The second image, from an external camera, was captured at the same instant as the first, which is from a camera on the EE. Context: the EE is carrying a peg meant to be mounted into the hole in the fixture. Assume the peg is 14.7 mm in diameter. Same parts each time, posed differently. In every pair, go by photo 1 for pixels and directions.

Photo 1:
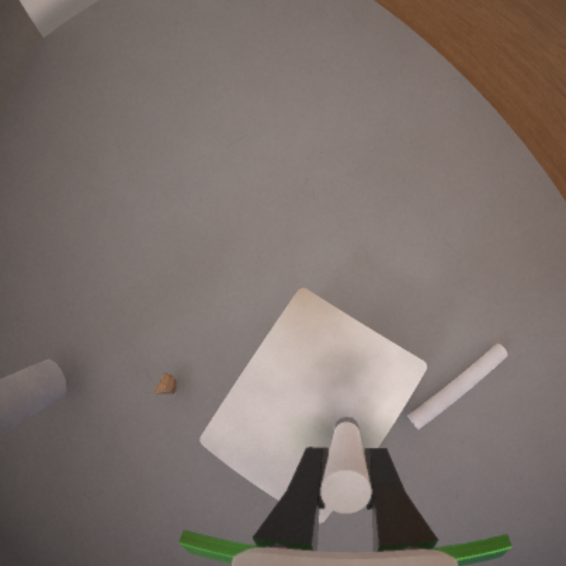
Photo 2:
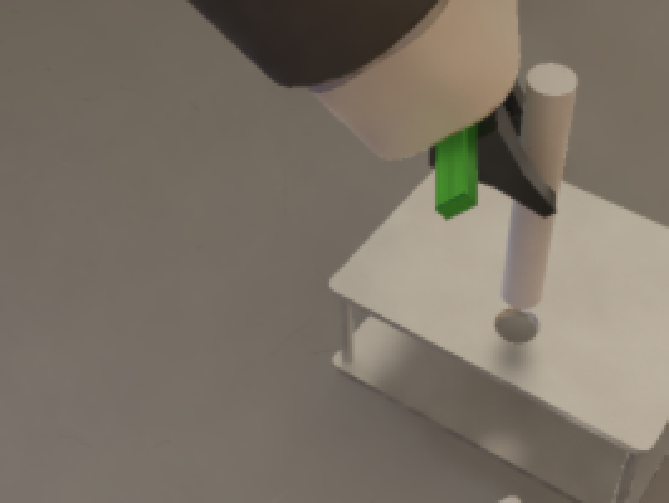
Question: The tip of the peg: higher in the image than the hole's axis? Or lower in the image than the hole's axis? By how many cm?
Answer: 0.00 cm
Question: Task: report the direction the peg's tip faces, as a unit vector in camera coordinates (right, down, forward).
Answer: [0.00, 0.31, 0.95]
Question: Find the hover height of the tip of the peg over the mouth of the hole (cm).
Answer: 1.80

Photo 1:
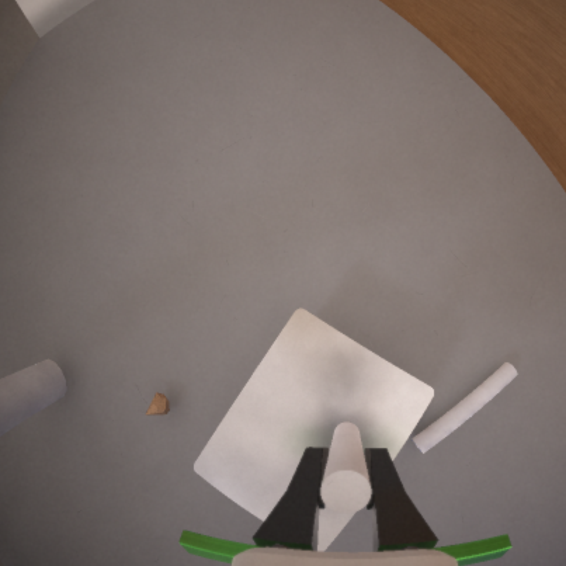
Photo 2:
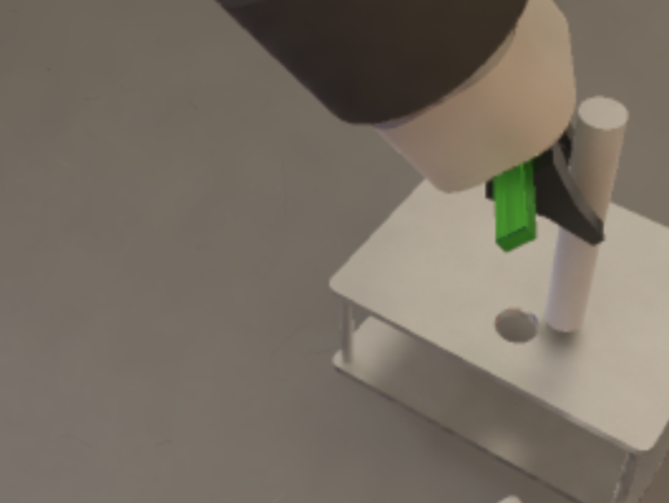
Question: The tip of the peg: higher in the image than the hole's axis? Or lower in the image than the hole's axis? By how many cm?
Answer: 1.68 cm higher
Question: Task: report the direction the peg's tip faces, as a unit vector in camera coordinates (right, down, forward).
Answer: [0.00, 0.31, 0.95]
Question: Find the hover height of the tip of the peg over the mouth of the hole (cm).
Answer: 0.50

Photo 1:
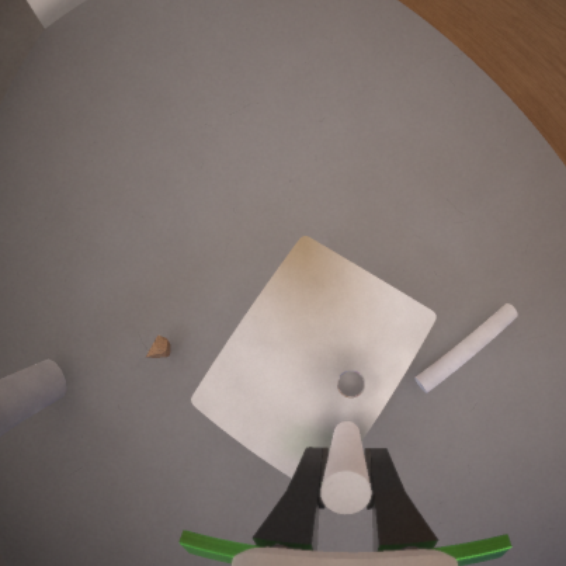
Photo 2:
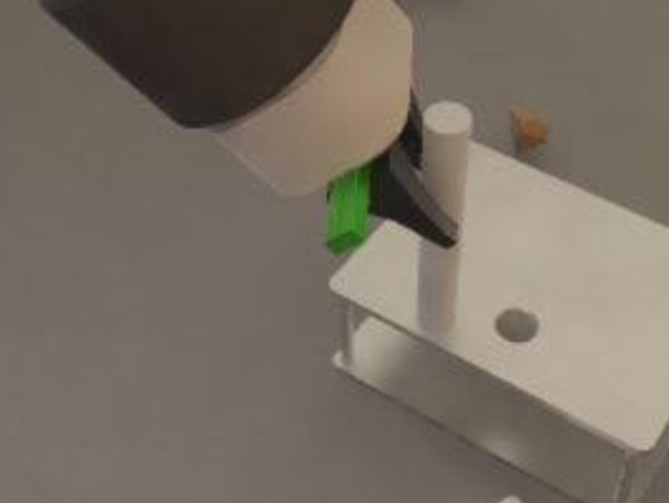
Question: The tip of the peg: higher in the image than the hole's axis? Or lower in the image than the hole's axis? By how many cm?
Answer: 2.96 cm lower
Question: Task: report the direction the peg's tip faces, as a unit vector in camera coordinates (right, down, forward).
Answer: [0.00, 0.31, 0.95]
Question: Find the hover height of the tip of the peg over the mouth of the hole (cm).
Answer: 0.02
